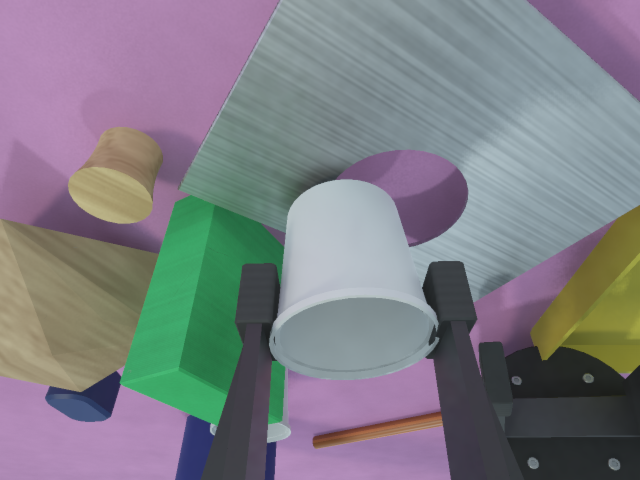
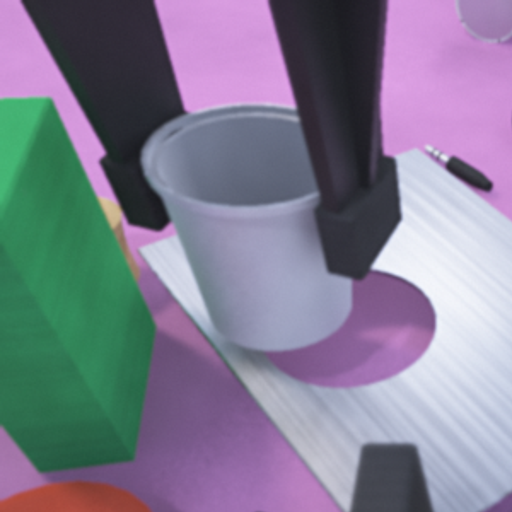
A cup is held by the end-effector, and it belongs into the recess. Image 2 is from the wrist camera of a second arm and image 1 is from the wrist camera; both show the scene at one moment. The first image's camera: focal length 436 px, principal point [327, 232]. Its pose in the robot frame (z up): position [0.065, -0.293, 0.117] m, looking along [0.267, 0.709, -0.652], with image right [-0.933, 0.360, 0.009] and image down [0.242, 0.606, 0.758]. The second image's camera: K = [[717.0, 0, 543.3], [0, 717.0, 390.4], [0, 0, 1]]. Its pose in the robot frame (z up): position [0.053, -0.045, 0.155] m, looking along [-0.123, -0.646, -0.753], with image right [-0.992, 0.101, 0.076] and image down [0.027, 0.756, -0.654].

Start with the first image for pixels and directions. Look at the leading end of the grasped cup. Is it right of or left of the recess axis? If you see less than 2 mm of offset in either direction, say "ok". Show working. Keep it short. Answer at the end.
Leading end at [342, 221], recess at [395, 205]
Gap along the axis ≈ 4.3 mm
Pushed straight in, it lands at [342, 212]
Its miss has a component of 54.3 px left
Scale that way ≈ 3.04 px/mm
Offset = 54.3 / 3.04 = 17.9 mm
So: Left
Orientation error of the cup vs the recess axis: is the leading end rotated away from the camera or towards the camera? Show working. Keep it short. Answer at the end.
If it were straight, the cup would be seen about 48° from end-on
It's seen about 46° from end-on
Its tail end leans 48 - 46 = 2° towards the camera, so its leading end points away from the camera
So: Away
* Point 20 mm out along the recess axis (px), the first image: [403, 253]
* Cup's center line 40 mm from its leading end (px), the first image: [353, 330]
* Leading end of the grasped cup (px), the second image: [281, 302]
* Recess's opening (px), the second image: [350, 323]
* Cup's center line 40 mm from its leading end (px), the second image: [255, 167]
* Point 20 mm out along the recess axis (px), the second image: [340, 264]
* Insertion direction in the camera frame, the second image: [-0.08, 0.65, 0.75]
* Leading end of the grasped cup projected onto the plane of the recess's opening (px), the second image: [284, 314]
